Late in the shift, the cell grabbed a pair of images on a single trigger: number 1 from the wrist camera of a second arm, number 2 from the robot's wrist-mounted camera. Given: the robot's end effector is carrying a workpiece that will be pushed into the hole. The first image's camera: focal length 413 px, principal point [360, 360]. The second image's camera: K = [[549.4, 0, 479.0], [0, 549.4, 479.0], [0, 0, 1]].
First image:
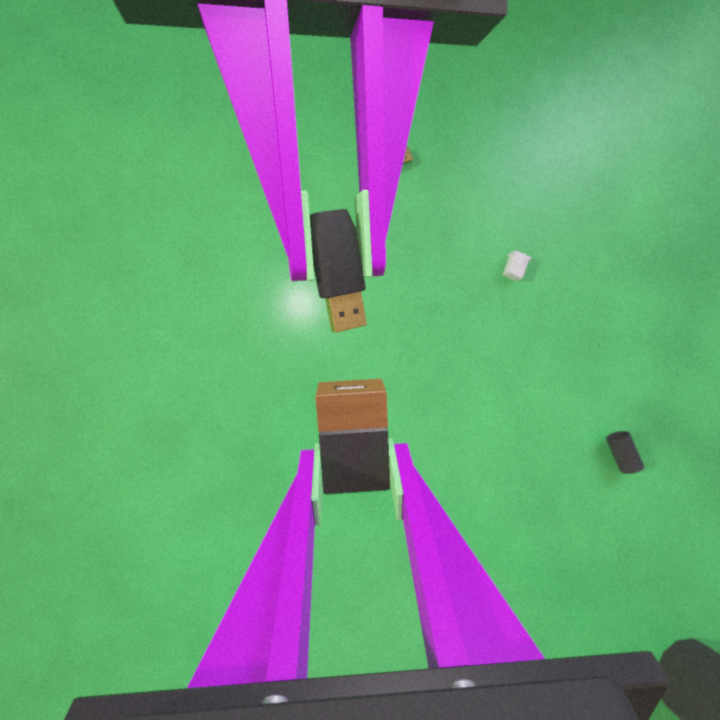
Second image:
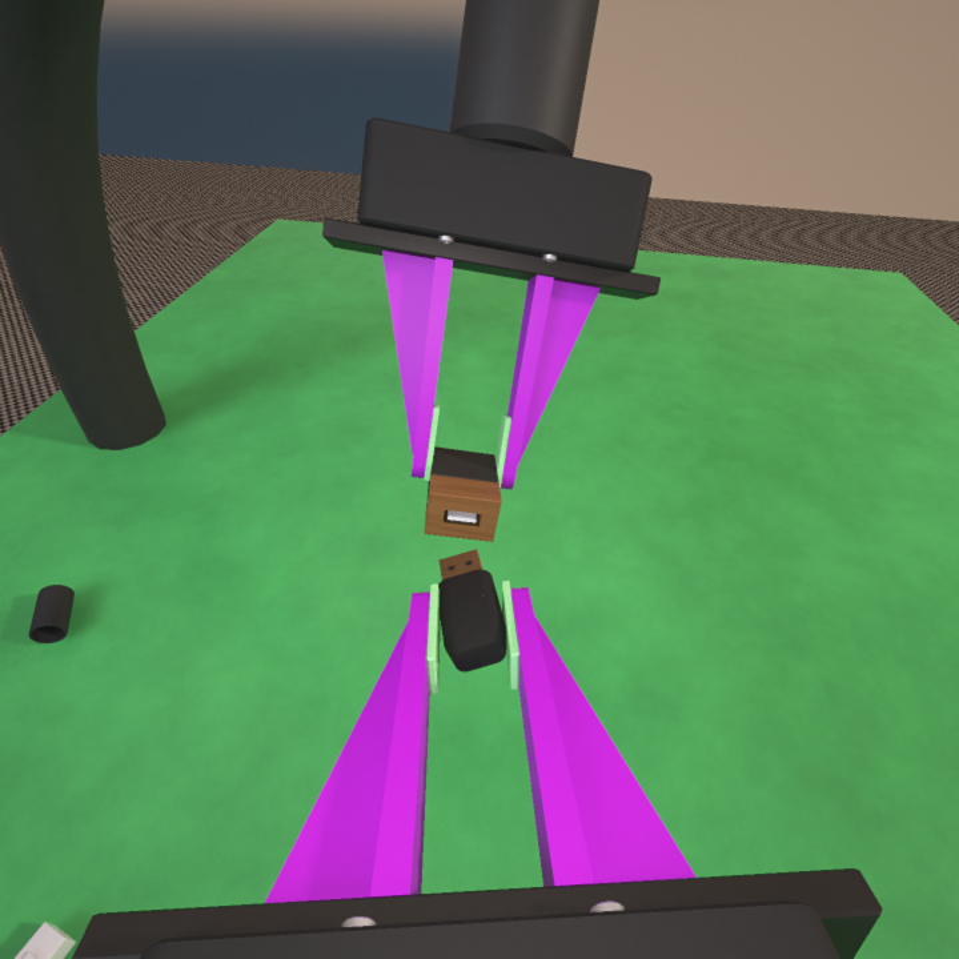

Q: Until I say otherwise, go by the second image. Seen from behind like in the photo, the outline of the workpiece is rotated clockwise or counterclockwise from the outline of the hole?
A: counterclockwise

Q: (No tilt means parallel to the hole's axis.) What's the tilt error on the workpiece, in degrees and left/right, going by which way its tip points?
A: 6.7° left

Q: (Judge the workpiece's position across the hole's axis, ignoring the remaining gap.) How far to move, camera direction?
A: 2.1 mm toward the camera.

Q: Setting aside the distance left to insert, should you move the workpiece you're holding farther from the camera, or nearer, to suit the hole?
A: Nearer

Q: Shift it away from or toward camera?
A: Toward

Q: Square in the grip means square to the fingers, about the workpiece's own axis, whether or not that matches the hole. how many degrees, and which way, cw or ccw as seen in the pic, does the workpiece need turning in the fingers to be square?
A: 11.9° cw

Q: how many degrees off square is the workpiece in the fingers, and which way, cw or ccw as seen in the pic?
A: 11.9° ccw

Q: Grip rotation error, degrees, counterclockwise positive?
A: +11.9°

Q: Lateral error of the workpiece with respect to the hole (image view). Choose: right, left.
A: Left
